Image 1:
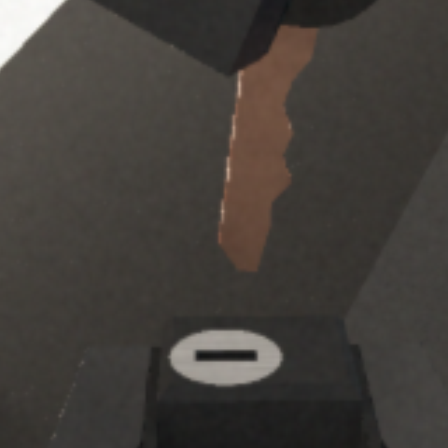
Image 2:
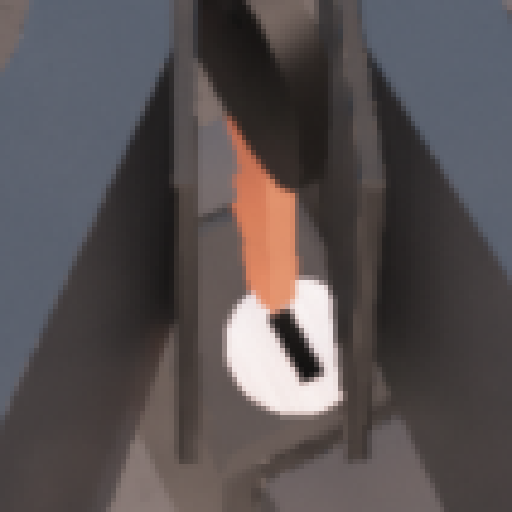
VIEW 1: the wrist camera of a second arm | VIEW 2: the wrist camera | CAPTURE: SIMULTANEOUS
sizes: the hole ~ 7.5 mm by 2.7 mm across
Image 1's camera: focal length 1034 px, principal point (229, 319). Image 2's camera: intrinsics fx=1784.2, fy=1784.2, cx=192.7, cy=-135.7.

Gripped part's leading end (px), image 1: (246, 266)
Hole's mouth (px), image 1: (225, 356)
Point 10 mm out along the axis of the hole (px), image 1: (225, 280)
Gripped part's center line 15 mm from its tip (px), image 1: (265, 143)
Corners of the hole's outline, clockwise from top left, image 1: (194, 350), (256, 350), (257, 361), (193, 362)
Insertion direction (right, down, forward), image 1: [0.00, 0.89, 0.46]
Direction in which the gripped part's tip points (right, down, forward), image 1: [-0.13, 0.88, 0.46]
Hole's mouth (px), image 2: (295, 345)
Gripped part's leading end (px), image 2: (266, 290)
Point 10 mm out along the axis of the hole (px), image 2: (300, 307)
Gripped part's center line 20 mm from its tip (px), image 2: (259, 175)
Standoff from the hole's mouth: 11 mm
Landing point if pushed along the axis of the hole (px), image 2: (263, 332)
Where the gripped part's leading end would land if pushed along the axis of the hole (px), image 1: (246, 347)

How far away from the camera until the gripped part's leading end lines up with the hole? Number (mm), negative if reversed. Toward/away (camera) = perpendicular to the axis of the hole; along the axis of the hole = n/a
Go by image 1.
-2

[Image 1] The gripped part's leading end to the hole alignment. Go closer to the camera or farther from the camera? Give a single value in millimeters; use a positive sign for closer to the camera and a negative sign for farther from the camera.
+2

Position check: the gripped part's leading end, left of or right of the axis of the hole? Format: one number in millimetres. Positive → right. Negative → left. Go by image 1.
+2

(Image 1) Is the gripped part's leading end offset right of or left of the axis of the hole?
Right

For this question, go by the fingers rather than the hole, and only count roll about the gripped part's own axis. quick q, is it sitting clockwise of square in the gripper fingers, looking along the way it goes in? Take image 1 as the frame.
no

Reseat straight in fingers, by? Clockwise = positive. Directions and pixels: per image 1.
+26°

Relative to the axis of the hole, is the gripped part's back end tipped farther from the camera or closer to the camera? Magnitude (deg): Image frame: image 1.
0°

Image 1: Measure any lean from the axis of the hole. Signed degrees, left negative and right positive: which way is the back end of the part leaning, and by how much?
+7°
